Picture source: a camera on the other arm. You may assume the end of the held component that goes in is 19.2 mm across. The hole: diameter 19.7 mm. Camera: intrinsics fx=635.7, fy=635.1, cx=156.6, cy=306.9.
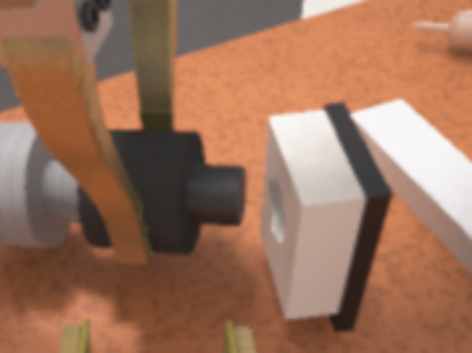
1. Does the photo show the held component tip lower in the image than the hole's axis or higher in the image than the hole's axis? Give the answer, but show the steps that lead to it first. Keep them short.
Leading end at (242, 196), hole at (276, 209)
Gap along the axis ≈ 9.9 mm
Pushed straight in, it lands at (273, 192)
Its miss has a component of 17.2 px toward the top of the picture
Scale that way ≈ 3.23 px/mm
Offset = 17.2 / 3.23 = 5.3 mm
Final answer: Higher
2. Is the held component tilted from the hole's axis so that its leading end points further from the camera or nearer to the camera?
Nearer
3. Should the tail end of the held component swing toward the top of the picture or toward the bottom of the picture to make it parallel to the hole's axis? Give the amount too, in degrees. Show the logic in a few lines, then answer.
Leading end at (242, 196)
50 mm back along its center line: (93, 188)
If it were straight, that would be at (83, 216)
The difference has a component of 27.6 px toward the top of the picture
At about 3.14 px/mm, that's 27.6 / 3.14 = 8.8 mm
Its tail end leans asin(8.8 / 50) = 10° that way, so its leading end points toward the bottom of the picture
Final answer: 10 degrees down
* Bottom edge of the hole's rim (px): (279, 241)
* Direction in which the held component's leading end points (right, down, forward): [0.96, 0.10, -0.26]
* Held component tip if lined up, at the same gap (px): (244, 213)
